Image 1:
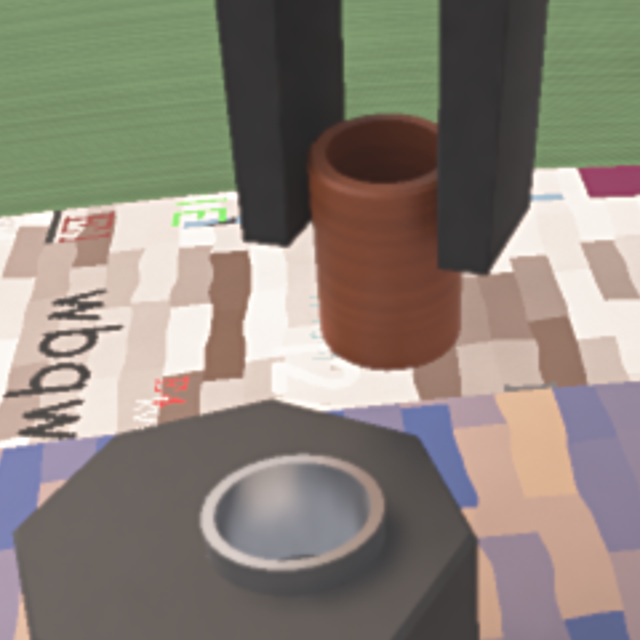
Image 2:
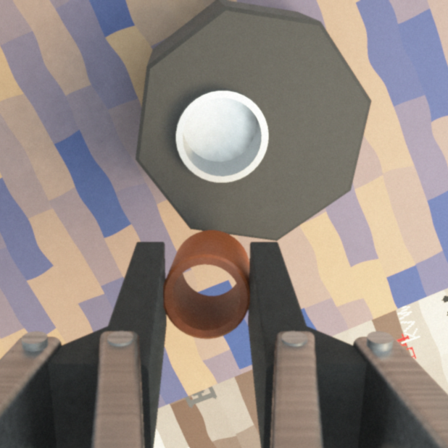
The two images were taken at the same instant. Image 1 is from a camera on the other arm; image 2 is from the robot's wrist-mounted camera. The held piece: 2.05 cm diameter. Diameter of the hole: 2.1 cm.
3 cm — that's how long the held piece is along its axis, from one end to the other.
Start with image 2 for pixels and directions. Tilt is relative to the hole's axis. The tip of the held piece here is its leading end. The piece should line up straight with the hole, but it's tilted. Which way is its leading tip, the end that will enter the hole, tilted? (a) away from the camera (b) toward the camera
a

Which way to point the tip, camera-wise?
Toward the camera.

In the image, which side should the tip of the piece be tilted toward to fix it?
Left

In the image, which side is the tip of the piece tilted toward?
Right

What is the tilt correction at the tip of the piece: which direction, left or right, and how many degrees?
Left, 3°

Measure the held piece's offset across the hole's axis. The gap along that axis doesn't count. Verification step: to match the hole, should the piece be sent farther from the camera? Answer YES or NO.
NO

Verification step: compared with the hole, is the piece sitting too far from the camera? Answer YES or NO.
YES

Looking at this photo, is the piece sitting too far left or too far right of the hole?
It's sitting too far left.

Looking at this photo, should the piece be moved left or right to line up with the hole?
It should be moved right.
